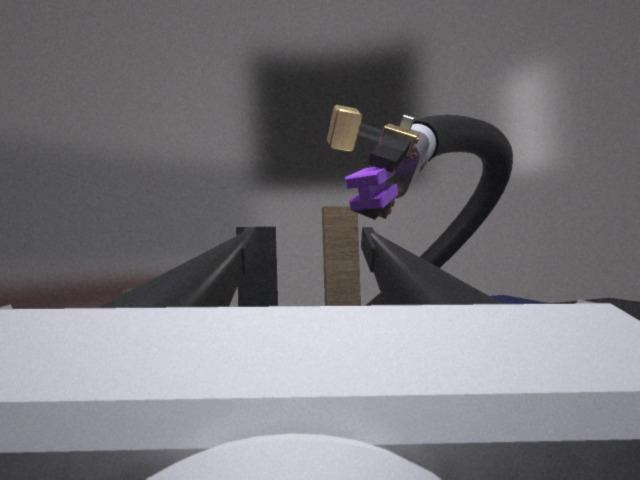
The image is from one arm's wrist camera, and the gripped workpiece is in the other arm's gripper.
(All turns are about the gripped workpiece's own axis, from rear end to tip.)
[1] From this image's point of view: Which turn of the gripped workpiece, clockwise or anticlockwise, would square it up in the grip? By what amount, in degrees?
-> 28° clockwise
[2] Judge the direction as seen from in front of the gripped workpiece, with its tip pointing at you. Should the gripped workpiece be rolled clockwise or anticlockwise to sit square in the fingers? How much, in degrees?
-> 28° clockwise
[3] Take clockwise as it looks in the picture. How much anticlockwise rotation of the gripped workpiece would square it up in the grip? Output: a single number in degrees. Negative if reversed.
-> -28
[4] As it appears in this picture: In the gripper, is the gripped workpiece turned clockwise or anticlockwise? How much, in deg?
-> 28° anticlockwise
